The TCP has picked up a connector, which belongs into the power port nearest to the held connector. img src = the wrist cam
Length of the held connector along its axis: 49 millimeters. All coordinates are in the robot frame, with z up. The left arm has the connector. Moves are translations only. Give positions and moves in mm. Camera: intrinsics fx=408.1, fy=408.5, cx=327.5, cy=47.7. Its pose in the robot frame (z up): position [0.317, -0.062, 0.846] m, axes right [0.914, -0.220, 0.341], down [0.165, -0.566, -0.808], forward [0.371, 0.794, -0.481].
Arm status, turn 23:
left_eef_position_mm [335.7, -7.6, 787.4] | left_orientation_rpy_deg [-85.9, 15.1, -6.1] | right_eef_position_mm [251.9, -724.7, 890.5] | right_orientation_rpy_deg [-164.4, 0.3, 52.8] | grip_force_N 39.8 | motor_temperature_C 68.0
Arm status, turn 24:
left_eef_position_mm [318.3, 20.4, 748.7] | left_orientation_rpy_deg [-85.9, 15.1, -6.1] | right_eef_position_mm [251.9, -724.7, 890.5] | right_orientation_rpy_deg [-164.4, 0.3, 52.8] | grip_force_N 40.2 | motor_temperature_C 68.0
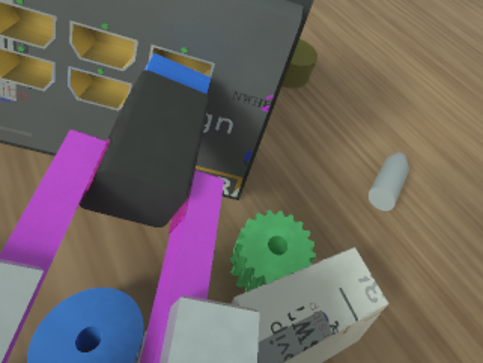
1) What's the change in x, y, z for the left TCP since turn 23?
[-17.4, 28.0, -38.7]
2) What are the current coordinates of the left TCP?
[318.3, 20.4, 748.7]
